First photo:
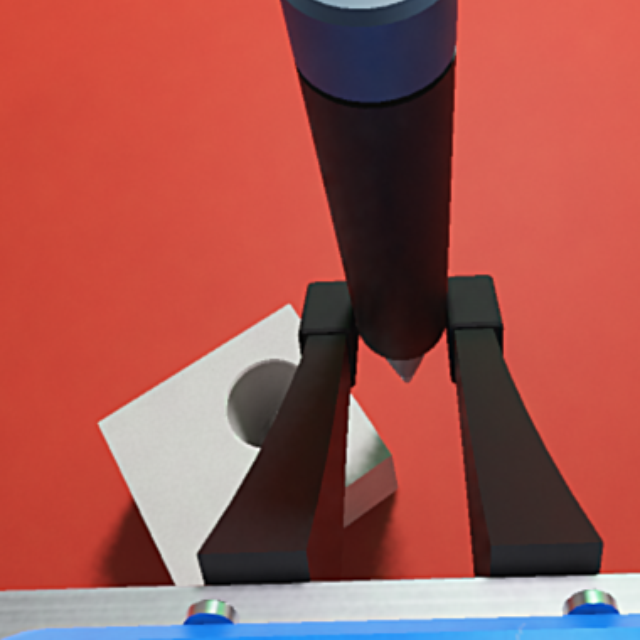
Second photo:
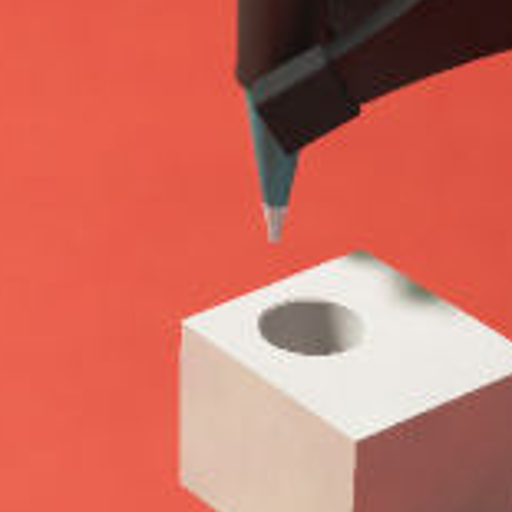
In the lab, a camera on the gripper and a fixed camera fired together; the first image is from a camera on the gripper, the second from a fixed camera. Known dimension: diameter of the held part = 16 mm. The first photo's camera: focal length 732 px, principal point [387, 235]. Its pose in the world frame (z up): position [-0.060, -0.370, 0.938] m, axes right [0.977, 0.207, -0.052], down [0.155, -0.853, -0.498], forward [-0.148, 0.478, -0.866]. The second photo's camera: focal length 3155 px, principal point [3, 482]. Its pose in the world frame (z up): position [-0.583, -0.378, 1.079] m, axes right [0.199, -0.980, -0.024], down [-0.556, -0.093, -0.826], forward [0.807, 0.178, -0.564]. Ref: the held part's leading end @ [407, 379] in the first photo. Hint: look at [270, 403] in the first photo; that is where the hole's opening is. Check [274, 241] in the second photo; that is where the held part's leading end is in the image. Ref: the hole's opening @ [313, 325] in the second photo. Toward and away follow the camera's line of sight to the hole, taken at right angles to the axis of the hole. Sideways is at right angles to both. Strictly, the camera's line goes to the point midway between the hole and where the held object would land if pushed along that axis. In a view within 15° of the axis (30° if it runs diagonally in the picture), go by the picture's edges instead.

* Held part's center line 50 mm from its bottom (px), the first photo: [397, 277]
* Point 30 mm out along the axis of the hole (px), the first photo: [238, 353]
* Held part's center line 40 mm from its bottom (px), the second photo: [280, 45]
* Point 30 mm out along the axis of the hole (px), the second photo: [319, 176]
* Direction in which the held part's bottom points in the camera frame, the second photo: [0.02, 0.82, 0.57]
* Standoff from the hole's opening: 0.2 mm
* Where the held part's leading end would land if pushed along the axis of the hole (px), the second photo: [274, 241]
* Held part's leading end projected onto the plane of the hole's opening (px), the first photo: [407, 380]
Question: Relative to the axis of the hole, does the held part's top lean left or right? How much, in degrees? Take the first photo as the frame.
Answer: 0 degrees
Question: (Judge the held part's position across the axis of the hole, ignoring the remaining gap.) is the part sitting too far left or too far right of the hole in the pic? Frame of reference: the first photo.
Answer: too far right
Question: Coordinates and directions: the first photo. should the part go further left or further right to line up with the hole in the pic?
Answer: further left
